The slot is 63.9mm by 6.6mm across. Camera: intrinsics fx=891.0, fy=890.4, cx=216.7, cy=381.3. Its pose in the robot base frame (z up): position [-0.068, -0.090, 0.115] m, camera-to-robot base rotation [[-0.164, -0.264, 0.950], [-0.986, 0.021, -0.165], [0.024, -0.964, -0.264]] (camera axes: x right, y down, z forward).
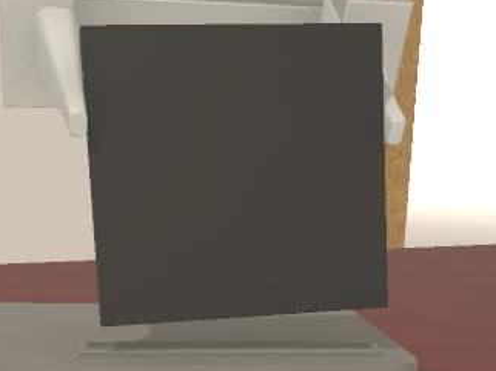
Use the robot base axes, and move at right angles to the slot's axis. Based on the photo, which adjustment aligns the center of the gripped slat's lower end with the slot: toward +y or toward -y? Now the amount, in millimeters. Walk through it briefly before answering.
Move to the right ≈ -3.0 mm, along [-0.19, -0.98, 0.00]
Move further from the camera ≈ 1.2 mm, along [0.98, -0.19, 0.00]
y: -3.0 × -0.98 + 1.2 × -0.19 = 2.7 mm
Answer: 2.7 mm +y
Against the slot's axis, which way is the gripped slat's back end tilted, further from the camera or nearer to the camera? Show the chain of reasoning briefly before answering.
If it were straight, the gripped slat would be seen about 79° from end-on
It's seen about 85° from end-on
Its back end leans 85 - 79 = 6° further from the camera, so its lower end points nearer to the camera
Answer: further
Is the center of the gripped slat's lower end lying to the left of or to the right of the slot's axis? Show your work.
Lower end at (246, 315), slot at (231, 345)
Gap along the axis ≈ 7.0 mm
Pushed straight in, it lands at (245, 347)
Its miss has a component of 13.6 px to the right
Scale that way ≈ 4.5 px/mm
Offset = 13.6 / 4.5 = 3.0 mm
Answer: right
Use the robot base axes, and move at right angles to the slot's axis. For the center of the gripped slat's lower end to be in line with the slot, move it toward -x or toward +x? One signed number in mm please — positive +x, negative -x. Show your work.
Move to the right ≈ -3.0 mm, along [-0.19, -0.98, 0.00]
Move further from the camera ≈ 1.2 mm, along [0.98, -0.19, 0.00]
x: -3.0 × -0.19 + 1.2 × 0.98 = 1.7 mm
Answer: 1.7
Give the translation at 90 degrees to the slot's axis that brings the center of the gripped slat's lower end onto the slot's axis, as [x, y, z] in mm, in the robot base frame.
[1.8, 2.7, 0.0]
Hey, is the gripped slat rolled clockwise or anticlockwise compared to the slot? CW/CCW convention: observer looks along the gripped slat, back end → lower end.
anticlockwise
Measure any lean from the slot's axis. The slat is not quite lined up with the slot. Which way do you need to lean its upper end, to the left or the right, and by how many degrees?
To the right, 4°
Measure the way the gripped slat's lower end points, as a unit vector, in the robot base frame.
[-0.12, -0.06, -0.99]
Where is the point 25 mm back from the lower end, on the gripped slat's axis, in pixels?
(240, 199)
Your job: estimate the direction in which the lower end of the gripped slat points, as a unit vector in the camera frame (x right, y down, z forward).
[0.05, 0.99, 0.16]
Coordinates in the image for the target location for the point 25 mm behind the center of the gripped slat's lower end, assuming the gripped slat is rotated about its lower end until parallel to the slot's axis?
(250, 199)
